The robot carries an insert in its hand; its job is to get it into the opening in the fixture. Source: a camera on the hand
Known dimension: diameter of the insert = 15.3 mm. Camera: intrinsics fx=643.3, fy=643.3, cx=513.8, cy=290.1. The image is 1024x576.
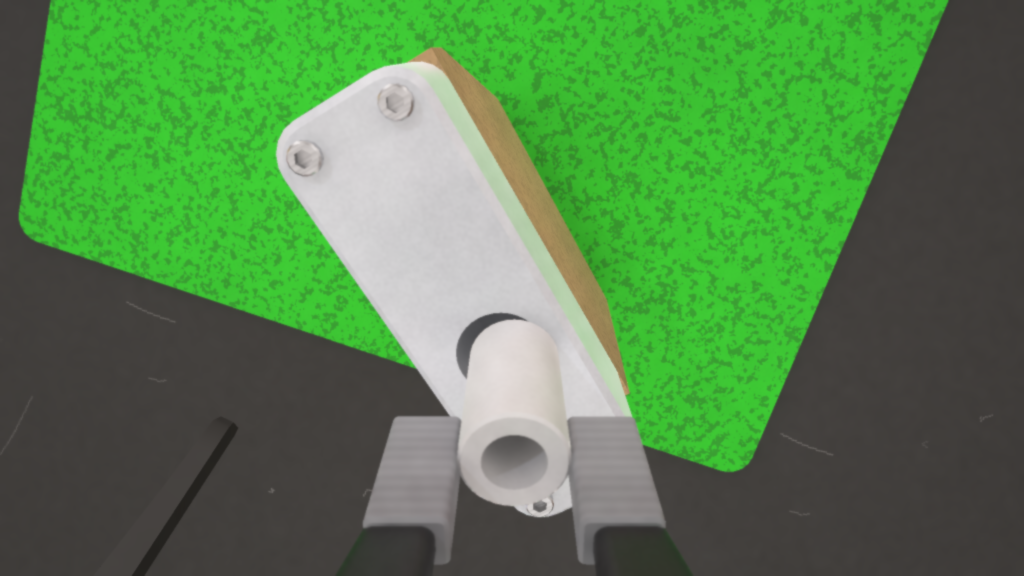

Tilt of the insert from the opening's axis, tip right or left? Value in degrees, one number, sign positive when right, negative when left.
0.4

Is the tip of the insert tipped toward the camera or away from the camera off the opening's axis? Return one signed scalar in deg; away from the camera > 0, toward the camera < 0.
-2.3

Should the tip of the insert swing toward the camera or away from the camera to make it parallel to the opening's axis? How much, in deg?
Away, 2.3°

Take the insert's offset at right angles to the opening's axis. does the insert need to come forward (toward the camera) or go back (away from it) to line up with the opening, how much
forward, 1 mm

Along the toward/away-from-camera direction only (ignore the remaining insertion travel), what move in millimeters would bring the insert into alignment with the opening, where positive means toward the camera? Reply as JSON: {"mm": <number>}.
{"mm": 1}

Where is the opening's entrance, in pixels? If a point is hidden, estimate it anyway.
(500, 354)

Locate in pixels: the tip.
(514, 359)

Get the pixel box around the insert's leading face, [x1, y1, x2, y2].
[470, 320, 558, 397]

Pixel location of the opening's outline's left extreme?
(455, 354)

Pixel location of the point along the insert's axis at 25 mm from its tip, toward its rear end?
(514, 449)

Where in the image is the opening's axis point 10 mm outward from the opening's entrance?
(500, 382)

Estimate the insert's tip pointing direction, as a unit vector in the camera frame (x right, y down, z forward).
[0.00, -0.39, 0.92]

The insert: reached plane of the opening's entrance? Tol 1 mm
Yes

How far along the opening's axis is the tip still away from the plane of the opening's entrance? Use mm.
0 mm

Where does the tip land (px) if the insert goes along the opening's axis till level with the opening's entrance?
(514, 358)
